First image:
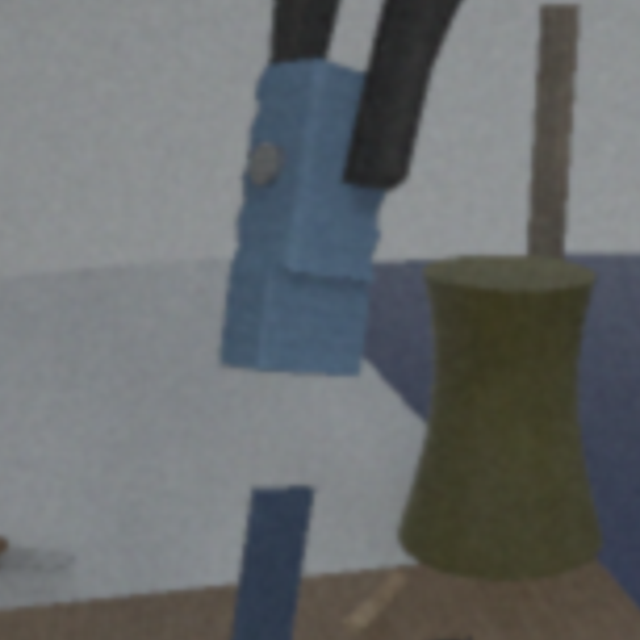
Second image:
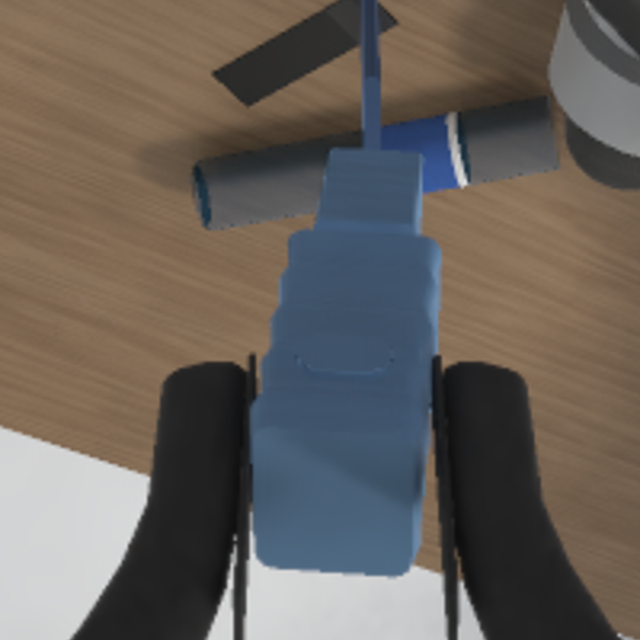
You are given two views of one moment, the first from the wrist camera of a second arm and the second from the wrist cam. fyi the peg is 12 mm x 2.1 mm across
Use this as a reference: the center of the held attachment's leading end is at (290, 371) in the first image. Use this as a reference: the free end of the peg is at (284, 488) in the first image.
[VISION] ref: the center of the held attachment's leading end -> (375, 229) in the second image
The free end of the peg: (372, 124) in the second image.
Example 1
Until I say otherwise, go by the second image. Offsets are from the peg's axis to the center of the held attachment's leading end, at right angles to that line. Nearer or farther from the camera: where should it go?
nearer
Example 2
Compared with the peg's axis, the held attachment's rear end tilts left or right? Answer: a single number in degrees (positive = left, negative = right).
5.8
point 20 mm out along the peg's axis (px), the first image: (306, 356)
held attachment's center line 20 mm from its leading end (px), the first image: (307, 233)
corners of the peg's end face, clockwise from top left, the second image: (362, 78), (381, 77), (381, 168), (363, 169)
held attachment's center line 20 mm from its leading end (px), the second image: (357, 341)
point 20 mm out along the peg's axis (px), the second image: (375, 219)
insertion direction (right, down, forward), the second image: [0.01, -0.54, 0.84]
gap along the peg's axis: 18 mm
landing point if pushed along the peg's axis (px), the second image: (372, 144)
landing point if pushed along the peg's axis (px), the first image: (270, 489)
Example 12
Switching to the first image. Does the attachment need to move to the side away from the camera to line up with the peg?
Yes
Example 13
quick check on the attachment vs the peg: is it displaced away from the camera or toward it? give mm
toward the camera, 2 mm
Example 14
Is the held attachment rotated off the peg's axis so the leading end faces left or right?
right
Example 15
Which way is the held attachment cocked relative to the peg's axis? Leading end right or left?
right
